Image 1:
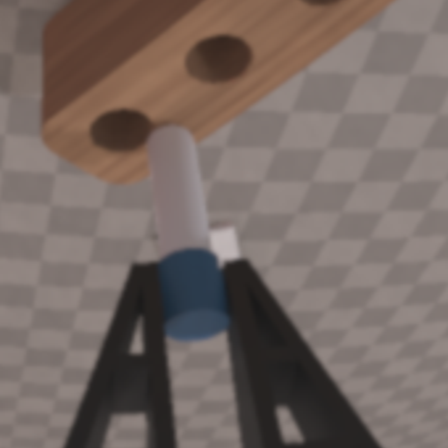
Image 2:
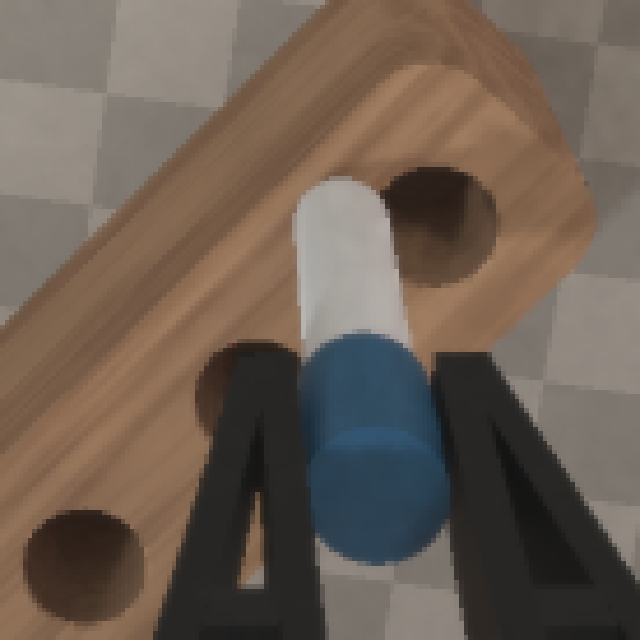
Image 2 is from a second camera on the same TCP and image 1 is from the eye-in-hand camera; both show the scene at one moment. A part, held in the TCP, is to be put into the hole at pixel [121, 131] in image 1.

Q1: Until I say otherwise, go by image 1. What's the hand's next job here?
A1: Move the part 8.1 mm left and 2.2 mm towards the camera. Then slide it straight in.
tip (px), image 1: [169, 139]
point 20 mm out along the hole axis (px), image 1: [128, 223]
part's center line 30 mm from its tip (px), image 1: [190, 284]
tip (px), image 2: [340, 218]
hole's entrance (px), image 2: [435, 228]
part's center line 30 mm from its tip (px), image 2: [367, 426]
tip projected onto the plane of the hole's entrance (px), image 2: [339, 212]
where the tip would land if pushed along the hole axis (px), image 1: [169, 134]
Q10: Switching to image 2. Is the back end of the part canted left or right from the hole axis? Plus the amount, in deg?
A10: left, 1°
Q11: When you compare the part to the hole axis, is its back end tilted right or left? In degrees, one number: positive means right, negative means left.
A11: -1
